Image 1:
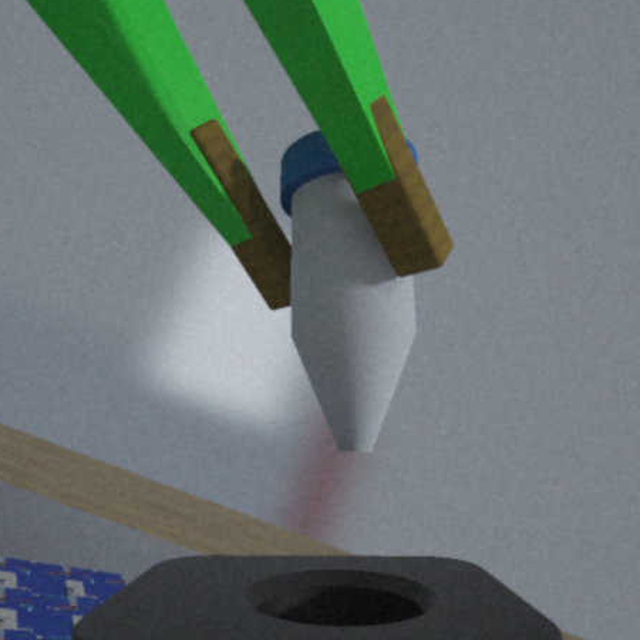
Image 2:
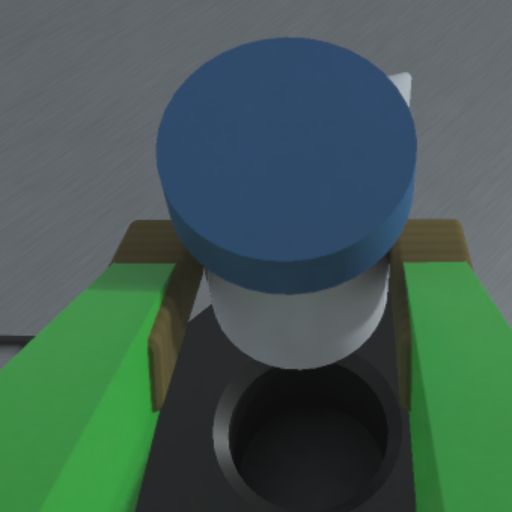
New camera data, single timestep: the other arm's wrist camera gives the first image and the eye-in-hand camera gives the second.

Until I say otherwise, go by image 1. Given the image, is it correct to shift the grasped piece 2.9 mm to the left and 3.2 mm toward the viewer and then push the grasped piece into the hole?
Yes. It's already straight, so go ahead.
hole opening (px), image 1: (339, 592)
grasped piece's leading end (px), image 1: (355, 451)
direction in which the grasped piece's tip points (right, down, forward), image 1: [0.00, 0.97, -0.26]
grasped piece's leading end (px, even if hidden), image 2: (304, 348)
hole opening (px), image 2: (307, 428)
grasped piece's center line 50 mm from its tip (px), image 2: (286, 148)
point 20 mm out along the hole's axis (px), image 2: (302, 377)
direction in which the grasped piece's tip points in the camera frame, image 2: [0.00, 0.42, 0.91]
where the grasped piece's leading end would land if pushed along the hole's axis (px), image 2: (309, 400)
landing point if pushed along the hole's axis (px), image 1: (358, 586)
